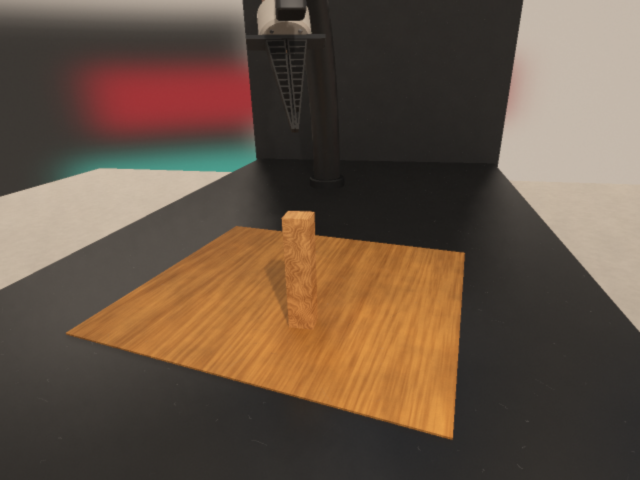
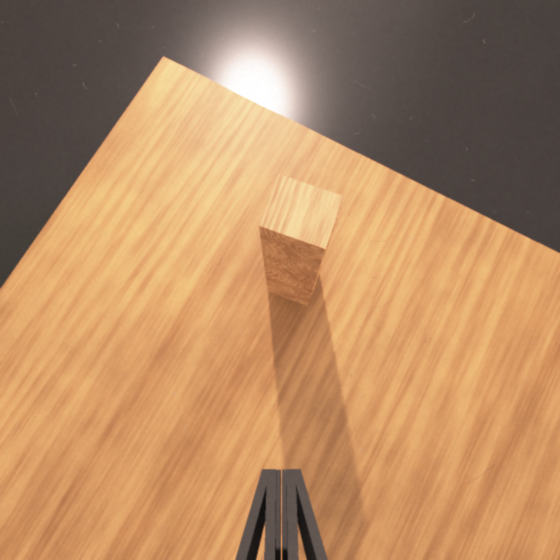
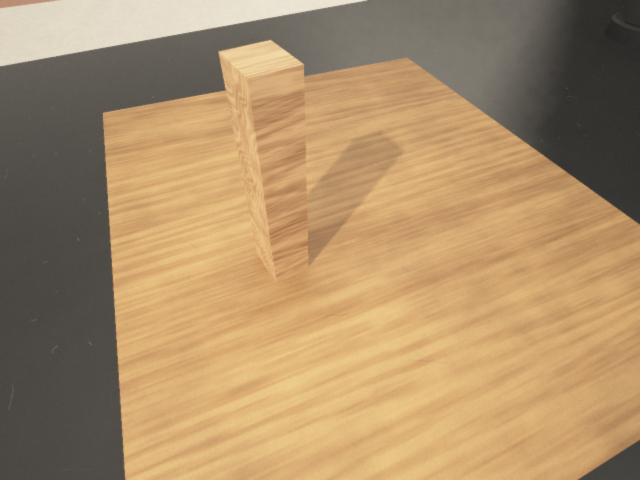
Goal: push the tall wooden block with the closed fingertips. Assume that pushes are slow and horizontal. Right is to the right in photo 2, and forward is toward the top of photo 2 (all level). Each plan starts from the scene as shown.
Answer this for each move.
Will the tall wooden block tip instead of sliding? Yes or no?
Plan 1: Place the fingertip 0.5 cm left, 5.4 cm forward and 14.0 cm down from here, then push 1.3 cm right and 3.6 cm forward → Yes
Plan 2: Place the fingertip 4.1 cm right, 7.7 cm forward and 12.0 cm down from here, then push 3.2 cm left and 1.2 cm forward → Yes
